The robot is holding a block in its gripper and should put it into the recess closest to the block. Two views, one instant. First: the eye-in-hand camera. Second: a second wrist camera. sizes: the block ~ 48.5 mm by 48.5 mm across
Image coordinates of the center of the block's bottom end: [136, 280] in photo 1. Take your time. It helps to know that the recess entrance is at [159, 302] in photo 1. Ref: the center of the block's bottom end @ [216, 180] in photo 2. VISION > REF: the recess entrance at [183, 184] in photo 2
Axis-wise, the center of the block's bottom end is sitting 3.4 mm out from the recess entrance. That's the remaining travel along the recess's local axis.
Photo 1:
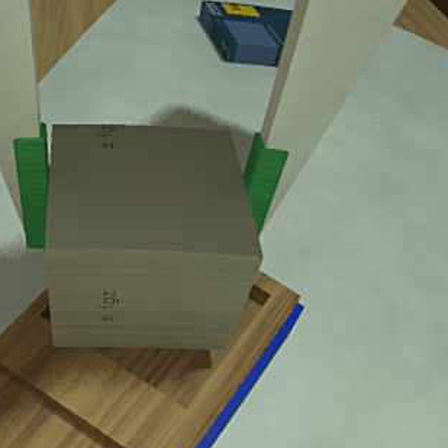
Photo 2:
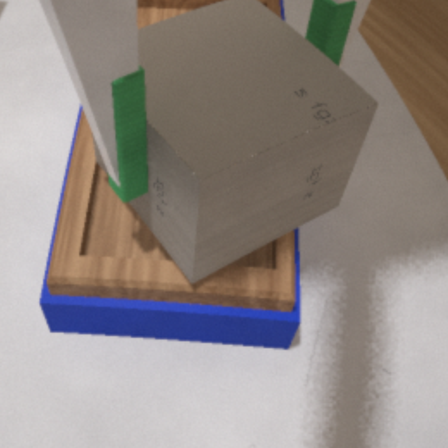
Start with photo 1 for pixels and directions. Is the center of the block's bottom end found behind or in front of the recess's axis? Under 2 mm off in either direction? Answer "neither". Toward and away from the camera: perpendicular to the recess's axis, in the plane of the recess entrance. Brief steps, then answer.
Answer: Photo 1: leading end at [136, 280], recess at [159, 302]
Photo 2: leading end at [216, 180], recess at [183, 184]
Let g be the gap along the axis, d the offset away from photo 1's camera, and s the offset to the right in photo 1
s ≈ -7.8 mm
In photo 1 it looks 5.2 mm out along the axis: 0.61 g + 0.79 d + 0.03 s = 5.2
In photo 2 it looks 1.7 mm out along the axis: 0.63 g - 0.7 d - 0.33 s = 1.7
Solving: g = 3.4 mm, d = 4.3 mm
Final answer: Behind

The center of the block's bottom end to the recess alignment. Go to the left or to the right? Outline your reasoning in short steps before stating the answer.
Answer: Leading end at [136, 280], recess at [159, 302]
Gap along the axis ≈ 3.4 mm
Pushed straight in, it lands at [136, 287]
Its miss has a component of 25.9 px to the left
Scale that way ≈ 3.31 px/mm
Offset = 25.9 / 3.31 = 7.8 mm
Final answer: Right

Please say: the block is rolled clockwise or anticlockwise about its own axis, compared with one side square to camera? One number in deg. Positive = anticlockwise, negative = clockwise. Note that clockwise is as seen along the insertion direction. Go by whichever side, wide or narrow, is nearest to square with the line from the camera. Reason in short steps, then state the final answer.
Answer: Across its leading end, its midline runs from [55, 279] to [215, 283]
Square to the camera, that would run from [56, 271] to [216, 292]
So it's rolled about 8° anticlockwise
Final answer: 8
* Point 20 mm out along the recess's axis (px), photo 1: [168, 259]
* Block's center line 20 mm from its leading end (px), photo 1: [142, 235]
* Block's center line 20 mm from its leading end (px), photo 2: [221, 130]
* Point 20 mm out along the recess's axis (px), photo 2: [185, 136]
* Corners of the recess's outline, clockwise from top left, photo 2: [104, 117], [273, 128], [276, 269], [79, 255]
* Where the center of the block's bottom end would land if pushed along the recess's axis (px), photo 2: [215, 187]
